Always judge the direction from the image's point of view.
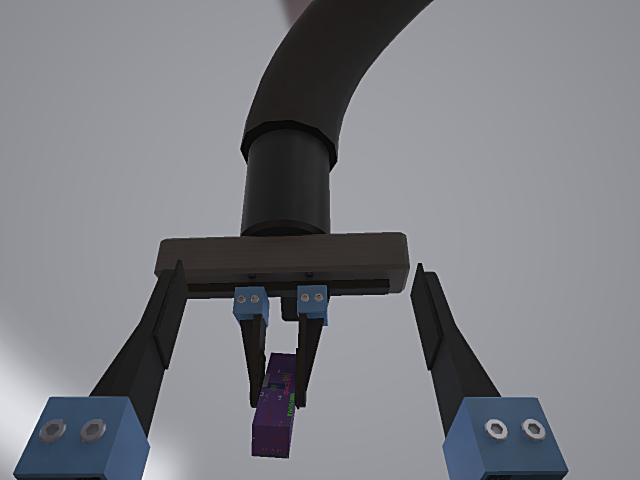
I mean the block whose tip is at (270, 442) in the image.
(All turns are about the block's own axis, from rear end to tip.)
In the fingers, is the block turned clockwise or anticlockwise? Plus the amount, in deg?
Clockwise, 5.3°
